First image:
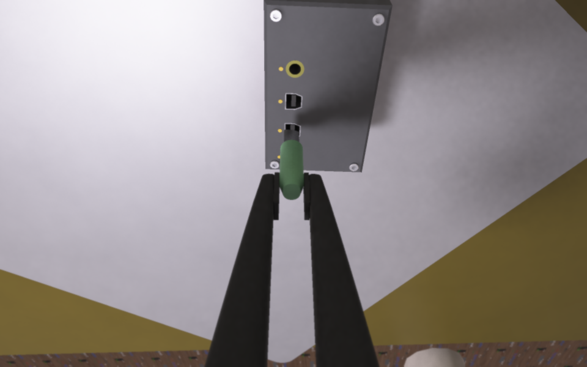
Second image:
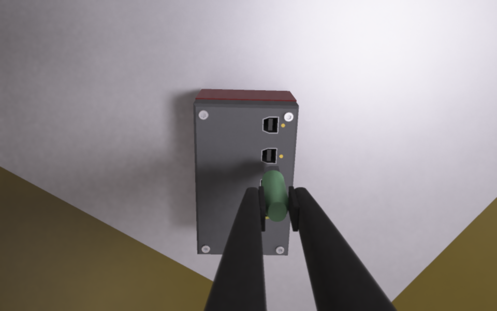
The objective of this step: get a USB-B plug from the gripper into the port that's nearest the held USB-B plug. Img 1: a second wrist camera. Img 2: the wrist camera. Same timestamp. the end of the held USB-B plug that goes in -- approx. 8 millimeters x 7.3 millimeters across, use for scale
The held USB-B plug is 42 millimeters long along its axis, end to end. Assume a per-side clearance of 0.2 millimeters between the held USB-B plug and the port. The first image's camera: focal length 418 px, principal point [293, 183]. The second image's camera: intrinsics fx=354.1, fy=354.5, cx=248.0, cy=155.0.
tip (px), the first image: [291, 136]
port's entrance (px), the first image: [292, 130]
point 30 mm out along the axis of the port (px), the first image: [291, 165]
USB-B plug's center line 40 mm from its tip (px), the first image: [291, 189]
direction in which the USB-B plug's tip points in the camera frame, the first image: [0.00, -0.65, 0.76]
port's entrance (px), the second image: [269, 155]
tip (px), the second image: [271, 172]
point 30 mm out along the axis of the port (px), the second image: [273, 177]
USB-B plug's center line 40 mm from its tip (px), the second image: [277, 209]
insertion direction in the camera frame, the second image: [-0.01, -0.34, 0.94]
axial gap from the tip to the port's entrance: 12.4 mm
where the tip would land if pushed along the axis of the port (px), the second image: [269, 164]
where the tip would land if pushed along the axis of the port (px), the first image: [291, 122]
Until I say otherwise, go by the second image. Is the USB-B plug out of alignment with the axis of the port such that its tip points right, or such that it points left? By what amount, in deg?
right, 0.8 degrees
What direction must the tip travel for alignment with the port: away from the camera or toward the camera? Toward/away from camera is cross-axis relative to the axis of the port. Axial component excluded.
toward
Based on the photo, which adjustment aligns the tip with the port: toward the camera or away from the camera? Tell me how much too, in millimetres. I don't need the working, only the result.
toward, 4.9 mm
